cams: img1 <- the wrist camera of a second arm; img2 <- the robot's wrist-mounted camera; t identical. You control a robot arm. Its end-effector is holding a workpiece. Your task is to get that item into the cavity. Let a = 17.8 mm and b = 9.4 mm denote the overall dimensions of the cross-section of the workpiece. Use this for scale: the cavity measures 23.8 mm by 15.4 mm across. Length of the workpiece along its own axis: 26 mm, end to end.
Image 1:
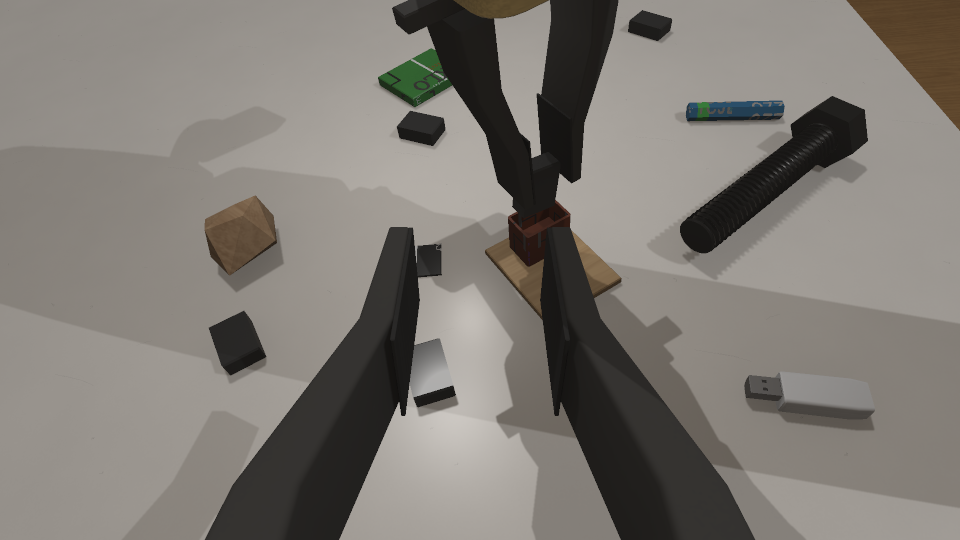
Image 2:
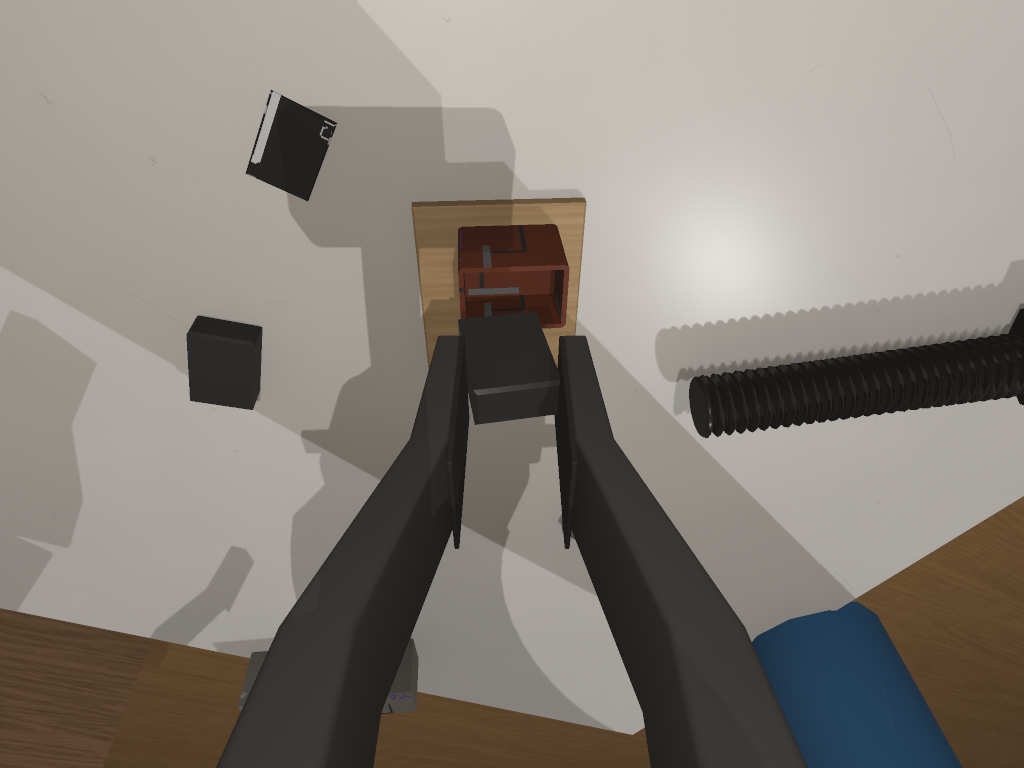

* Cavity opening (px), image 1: x=539, y=215
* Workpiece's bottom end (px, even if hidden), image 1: x=533, y=207
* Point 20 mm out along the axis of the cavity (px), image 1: x=539, y=185
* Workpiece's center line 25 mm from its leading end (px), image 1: x=538, y=164
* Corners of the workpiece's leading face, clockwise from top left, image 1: x=514, y=208, x=542, y=196, x=552, y=206, x=523, y=218
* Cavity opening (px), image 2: x=513, y=299
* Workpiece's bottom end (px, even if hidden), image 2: x=496, y=330
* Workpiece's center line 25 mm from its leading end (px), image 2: x=517, y=400
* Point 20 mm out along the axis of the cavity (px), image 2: x=520, y=348
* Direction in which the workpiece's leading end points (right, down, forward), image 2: [-0.18, -0.64, 0.75]
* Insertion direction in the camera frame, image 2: [-0.07, -0.64, 0.77]
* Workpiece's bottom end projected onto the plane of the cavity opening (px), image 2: x=494, y=306
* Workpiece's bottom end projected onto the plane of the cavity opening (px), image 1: x=533, y=222
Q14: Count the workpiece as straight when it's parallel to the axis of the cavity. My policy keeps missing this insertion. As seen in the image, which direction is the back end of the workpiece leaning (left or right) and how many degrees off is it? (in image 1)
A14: Right, 6 degrees
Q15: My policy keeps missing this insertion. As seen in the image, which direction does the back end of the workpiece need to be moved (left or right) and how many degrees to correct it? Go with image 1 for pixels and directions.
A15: Left, 6 degrees
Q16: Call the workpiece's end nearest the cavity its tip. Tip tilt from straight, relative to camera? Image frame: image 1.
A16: 3° toward the camera.
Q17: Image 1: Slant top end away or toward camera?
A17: toward
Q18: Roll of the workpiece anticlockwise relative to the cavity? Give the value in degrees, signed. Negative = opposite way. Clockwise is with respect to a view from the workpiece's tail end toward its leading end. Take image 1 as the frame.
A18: 0
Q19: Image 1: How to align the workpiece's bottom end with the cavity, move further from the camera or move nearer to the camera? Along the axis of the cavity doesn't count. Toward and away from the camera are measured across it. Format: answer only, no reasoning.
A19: Further
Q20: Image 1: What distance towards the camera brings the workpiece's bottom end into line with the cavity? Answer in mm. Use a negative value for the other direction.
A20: -4.3
